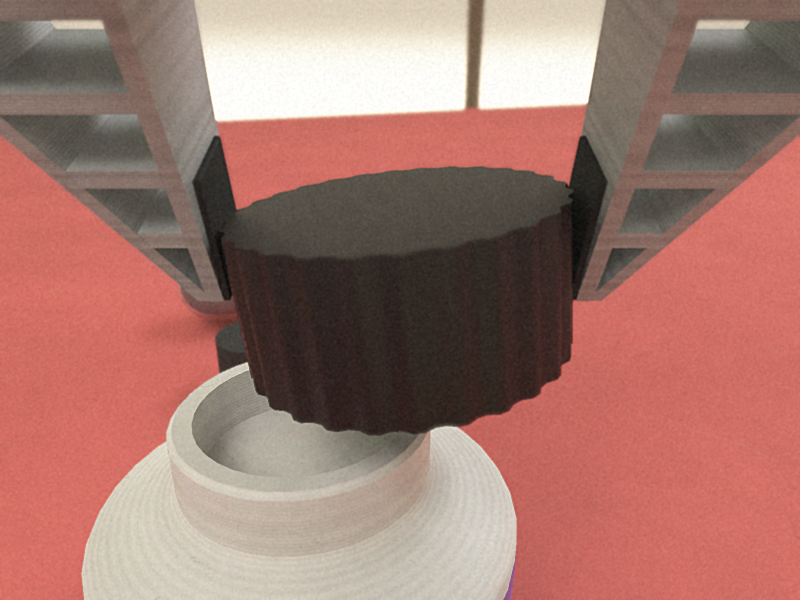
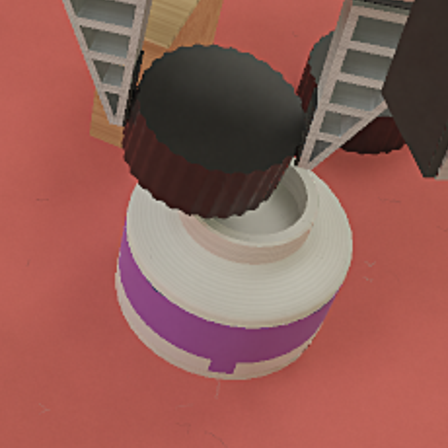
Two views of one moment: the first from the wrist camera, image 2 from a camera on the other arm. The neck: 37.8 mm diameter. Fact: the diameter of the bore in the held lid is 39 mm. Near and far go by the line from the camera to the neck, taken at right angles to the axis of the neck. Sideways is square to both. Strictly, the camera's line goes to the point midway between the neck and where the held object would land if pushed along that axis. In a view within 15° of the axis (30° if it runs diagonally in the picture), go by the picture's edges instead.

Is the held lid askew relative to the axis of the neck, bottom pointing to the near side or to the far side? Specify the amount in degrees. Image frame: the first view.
1 degree to the near side
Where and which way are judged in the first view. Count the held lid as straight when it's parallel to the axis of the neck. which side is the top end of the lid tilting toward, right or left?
left
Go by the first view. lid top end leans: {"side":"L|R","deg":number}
{"side":"L","deg":6}
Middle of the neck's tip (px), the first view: (302, 408)
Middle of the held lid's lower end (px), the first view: (409, 342)
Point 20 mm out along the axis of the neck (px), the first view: (292, 280)
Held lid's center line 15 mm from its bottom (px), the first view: (398, 239)
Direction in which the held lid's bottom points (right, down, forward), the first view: [0.10, 0.92, 0.38]
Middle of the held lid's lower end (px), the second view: (200, 152)
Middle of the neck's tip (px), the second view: (250, 189)
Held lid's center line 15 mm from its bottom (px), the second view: (215, 118)
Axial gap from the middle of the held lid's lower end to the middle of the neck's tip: 10.7 mm
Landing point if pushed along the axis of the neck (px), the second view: (194, 176)
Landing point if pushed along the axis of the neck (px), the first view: (409, 407)
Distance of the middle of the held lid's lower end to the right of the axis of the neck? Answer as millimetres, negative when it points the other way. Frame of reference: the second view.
-15.7
